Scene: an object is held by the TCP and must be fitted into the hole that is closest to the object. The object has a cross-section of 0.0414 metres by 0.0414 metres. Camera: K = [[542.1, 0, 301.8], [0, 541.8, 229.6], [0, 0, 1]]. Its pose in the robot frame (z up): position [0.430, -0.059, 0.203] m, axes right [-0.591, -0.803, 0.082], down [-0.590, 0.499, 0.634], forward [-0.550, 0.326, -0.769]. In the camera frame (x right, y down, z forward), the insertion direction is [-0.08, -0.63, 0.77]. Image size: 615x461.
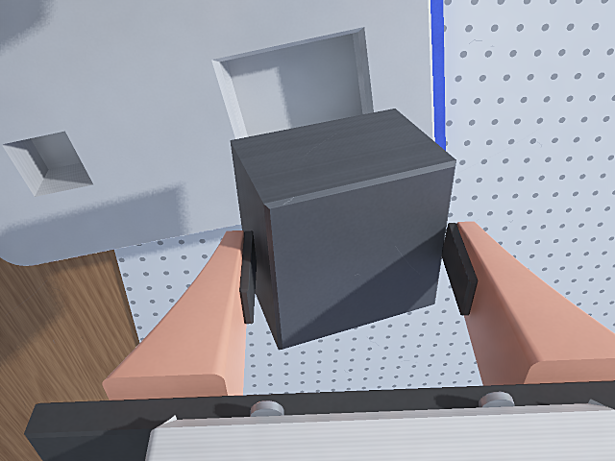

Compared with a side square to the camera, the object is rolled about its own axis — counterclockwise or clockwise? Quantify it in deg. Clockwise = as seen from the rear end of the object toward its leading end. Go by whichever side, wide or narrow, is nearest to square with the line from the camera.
clockwise, 26.9 deg
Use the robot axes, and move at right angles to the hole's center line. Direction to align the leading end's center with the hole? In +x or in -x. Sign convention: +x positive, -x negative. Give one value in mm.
1.3
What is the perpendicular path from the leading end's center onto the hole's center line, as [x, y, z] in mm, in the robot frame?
[1.3, -0.5, 0.0]
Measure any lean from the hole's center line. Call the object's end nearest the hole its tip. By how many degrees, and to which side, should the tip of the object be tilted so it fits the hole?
14.9° to the right
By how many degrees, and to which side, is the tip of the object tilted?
14.9° to the left
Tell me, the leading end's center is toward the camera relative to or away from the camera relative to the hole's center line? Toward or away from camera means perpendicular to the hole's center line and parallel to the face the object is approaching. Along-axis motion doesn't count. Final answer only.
away
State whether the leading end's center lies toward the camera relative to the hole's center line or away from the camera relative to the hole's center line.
away
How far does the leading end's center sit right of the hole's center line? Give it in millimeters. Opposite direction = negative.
0.2
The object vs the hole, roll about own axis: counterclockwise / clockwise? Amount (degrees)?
clockwise, 8.8 deg
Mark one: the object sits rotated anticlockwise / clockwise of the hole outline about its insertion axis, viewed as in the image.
clockwise
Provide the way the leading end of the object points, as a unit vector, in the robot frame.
[0.11, 0.23, -0.97]
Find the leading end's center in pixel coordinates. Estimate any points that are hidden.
[316, 195]
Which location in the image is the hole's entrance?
[301, 112]
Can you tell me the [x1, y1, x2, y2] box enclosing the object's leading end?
[233, 110, 390, 271]
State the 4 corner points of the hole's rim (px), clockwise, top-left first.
[219, 64], [358, 34], [373, 154], [253, 179]
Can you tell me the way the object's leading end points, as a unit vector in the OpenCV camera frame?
[-0.33, -0.56, 0.76]
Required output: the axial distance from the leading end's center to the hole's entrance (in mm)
43.2 mm
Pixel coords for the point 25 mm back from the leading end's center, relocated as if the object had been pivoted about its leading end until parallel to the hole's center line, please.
[328, 260]
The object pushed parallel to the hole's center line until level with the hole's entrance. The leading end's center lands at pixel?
[302, 116]
